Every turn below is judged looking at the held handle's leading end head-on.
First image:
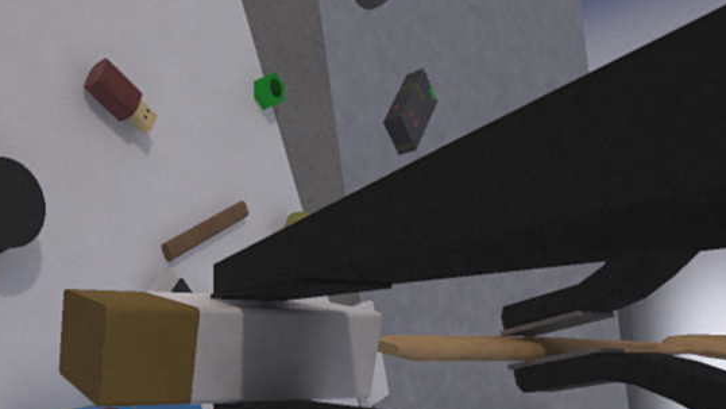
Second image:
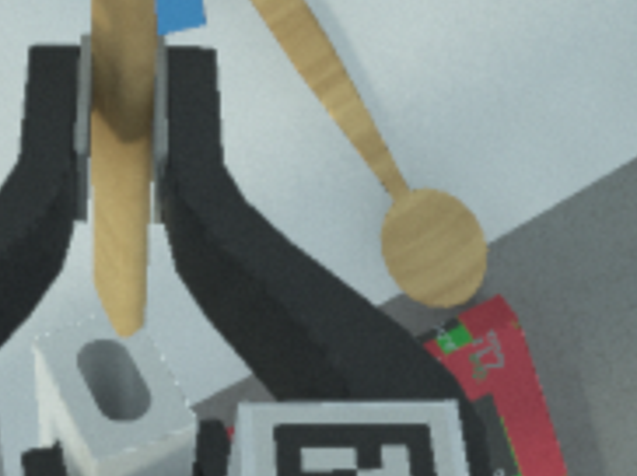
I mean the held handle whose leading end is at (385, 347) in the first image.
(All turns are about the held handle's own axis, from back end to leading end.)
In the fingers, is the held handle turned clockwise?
Yes
